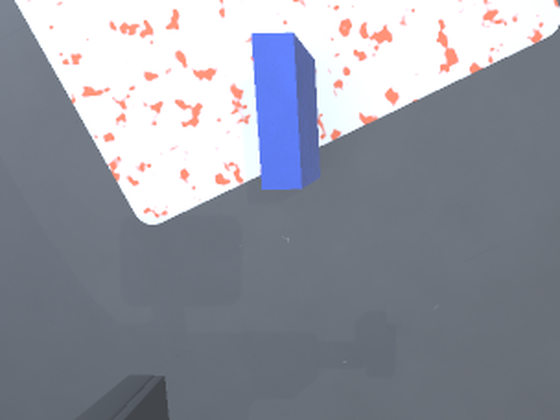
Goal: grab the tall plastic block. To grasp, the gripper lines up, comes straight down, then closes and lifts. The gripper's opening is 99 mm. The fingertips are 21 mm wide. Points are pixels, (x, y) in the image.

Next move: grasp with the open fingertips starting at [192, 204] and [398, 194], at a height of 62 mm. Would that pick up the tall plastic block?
Yes.
